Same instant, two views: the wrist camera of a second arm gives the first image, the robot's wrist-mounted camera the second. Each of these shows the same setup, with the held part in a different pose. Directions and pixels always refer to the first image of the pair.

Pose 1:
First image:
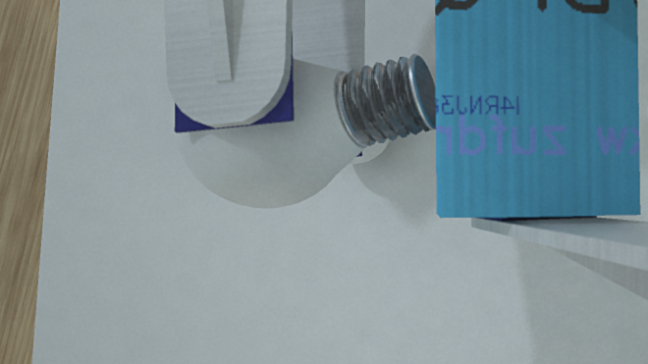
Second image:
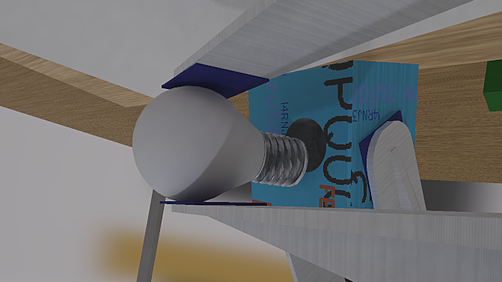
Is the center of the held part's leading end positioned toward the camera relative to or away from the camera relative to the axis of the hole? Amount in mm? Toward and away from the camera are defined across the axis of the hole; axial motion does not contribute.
toward, 6.2 mm
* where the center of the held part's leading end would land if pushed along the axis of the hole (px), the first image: (439, 91)
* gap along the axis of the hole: 2.5 mm

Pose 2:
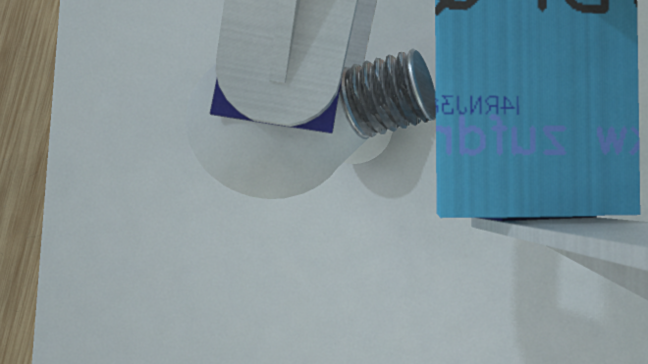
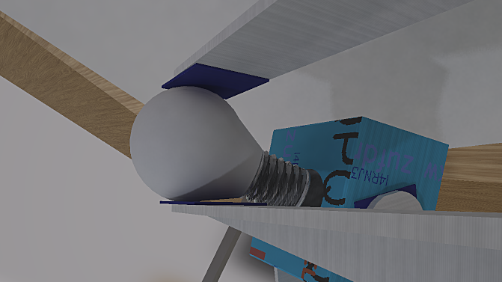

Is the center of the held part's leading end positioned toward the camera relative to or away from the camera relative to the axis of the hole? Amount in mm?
away, 0.4 mm
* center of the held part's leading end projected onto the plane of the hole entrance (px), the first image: (440, 84)
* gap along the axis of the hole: 3.3 mm

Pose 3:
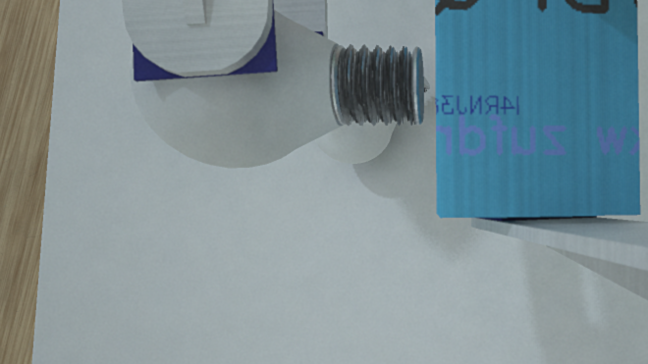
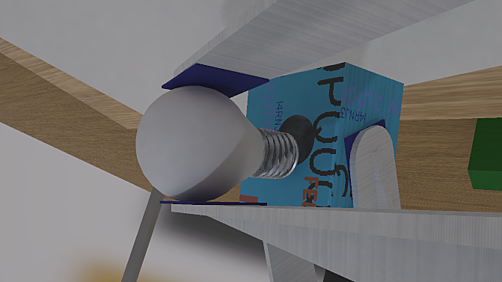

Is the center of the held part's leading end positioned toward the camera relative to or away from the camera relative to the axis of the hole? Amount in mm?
toward, 6.0 mm
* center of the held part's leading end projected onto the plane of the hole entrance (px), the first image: (439, 86)
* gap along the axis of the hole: 3.8 mm

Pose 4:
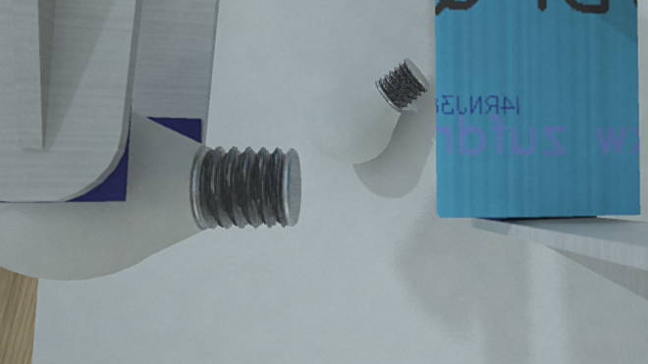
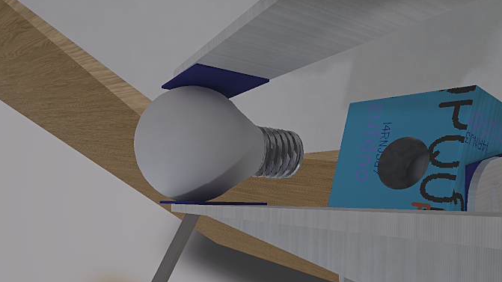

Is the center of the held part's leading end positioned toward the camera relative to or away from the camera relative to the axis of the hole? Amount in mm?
toward, 7.0 mm
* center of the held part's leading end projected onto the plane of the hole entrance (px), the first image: (440, 186)
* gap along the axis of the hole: 30.1 mm

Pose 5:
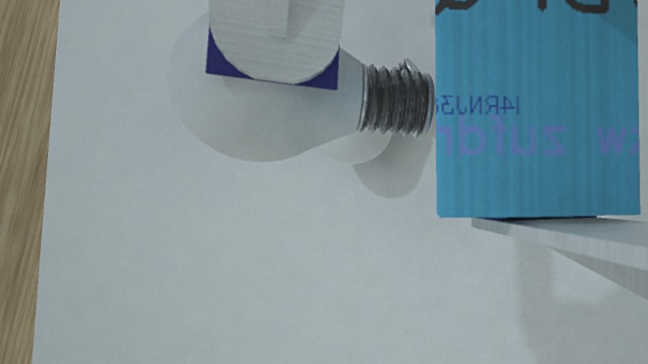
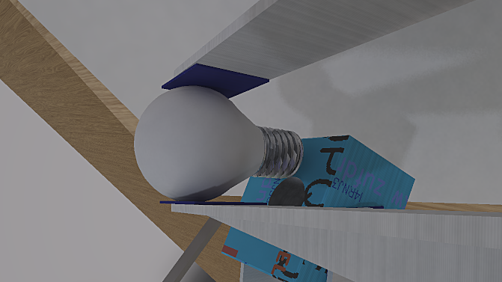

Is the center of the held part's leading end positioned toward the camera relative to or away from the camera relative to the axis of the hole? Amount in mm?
away, 14.8 mm
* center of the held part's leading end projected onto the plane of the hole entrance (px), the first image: (443, 105)
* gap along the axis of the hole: 4.5 mm

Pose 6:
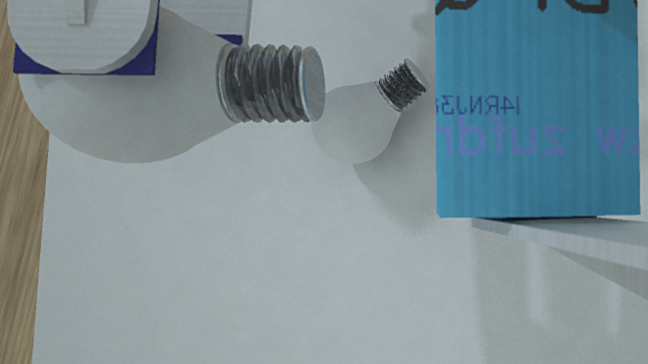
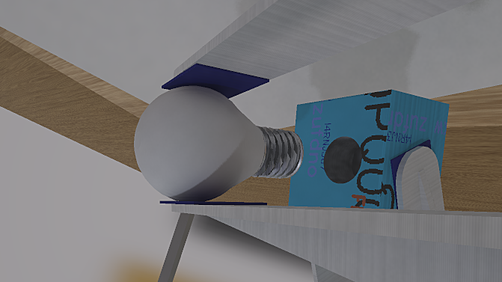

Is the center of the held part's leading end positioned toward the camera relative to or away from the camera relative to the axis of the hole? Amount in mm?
0.0 mm
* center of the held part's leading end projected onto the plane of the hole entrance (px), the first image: (440, 85)
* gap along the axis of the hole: 27.2 mm
